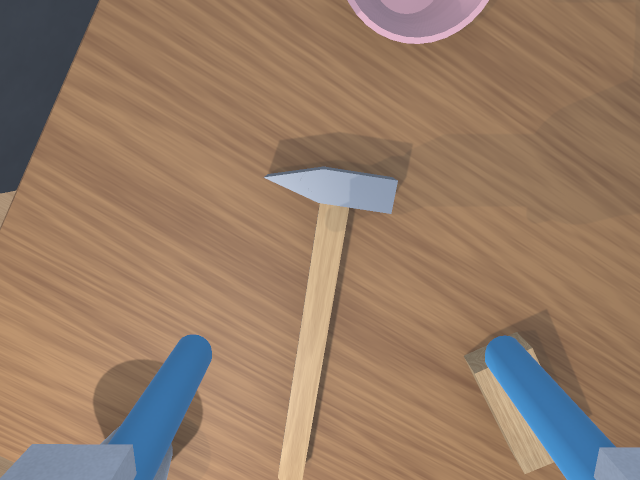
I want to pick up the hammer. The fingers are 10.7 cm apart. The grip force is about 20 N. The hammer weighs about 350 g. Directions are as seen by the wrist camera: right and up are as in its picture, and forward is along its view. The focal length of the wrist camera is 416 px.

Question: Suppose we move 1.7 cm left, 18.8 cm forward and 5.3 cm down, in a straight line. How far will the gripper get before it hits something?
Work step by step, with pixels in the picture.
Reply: Path of the gripper's tip: (348, 352) to (312, 354)
Height above the table: 16.0 cm to -0.9 cm
After 18.7 cm, a finger hits the table at (394, 356).
Answer: About 18.7 cm

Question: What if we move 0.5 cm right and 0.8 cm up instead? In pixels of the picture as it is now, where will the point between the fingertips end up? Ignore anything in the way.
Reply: (359, 331)

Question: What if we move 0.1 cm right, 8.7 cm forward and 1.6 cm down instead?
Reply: (340, 339)

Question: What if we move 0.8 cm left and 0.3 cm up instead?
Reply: (328, 345)

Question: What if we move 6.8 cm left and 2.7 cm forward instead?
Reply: (195, 336)

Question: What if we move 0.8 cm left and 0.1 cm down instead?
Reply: (328, 355)

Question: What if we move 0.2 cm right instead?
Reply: (353, 352)

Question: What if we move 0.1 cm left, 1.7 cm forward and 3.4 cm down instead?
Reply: (342, 421)
